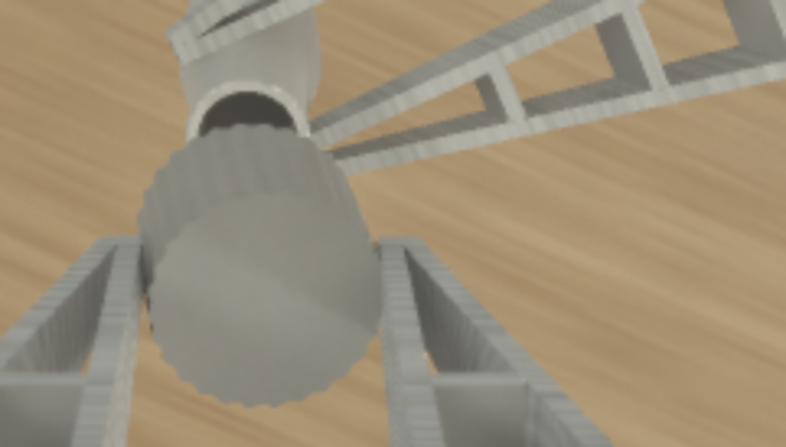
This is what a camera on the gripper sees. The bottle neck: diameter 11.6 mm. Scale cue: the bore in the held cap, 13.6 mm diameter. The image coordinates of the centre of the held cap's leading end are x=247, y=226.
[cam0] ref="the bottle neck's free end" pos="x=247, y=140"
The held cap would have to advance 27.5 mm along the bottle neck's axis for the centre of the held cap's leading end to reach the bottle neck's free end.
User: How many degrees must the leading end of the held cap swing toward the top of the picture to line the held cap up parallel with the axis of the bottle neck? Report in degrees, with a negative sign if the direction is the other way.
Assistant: -7

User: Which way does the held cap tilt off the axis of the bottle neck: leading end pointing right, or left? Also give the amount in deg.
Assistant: left, 7°

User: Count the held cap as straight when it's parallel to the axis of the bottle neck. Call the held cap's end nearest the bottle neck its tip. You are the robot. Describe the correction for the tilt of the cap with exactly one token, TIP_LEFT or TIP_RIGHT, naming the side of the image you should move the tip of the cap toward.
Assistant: TIP_RIGHT

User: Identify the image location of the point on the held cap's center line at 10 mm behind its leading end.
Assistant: x=262, y=279

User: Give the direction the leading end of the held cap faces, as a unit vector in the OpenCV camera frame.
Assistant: [-0.17, -0.36, 0.92]

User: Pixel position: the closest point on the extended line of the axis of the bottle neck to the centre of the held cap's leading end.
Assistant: x=244, y=224

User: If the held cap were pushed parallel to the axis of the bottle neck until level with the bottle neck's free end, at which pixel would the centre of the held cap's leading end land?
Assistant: x=250, y=141
